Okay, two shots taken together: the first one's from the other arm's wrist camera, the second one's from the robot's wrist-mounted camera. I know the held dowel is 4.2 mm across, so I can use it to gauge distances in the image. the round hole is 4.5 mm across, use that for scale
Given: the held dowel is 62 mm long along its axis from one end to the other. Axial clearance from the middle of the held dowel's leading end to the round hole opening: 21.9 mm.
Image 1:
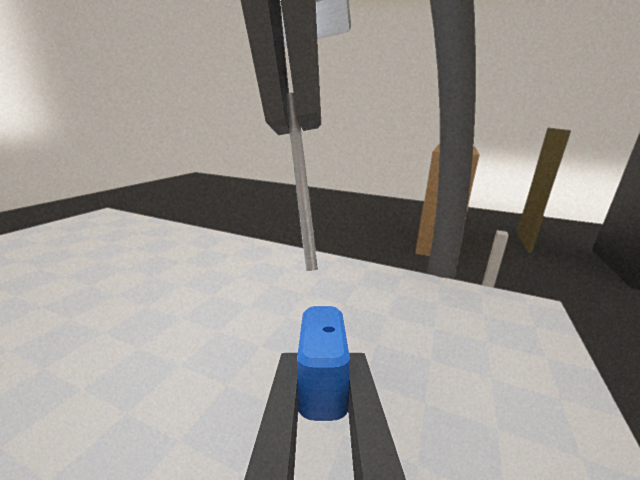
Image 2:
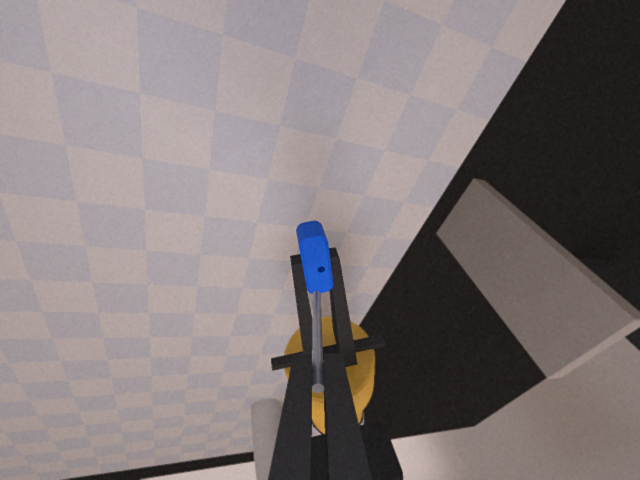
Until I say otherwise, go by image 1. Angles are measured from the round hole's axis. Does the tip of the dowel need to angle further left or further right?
Further left
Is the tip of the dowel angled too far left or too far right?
Too far right
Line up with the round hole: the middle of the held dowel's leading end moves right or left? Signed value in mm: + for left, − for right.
-6.0
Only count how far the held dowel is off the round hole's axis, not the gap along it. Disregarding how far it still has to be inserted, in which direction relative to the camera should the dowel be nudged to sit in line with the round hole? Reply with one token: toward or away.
toward
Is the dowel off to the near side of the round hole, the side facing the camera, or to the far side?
far
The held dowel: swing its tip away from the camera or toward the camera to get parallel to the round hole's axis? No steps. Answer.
Away
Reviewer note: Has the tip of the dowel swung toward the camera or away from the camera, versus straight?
The tip has swung 12° toward the camera.
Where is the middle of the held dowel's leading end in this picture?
[312, 270]
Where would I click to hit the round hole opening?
[328, 329]
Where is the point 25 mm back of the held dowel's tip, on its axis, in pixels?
[303, 199]
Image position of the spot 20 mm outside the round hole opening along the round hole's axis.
[329, 276]
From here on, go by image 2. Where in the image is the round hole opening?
[321, 269]
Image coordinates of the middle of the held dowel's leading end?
[316, 294]
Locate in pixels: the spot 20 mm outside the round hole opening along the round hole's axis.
[327, 291]
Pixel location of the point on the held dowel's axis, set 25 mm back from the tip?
[317, 322]
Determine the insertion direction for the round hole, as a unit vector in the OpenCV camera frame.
[-0.16, -0.51, 0.84]
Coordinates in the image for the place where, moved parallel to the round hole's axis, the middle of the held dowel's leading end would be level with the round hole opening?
[311, 269]
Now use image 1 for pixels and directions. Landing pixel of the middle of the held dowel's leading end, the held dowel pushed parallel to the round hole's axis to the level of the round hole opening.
[312, 327]
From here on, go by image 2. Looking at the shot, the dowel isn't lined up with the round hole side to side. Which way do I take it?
Right
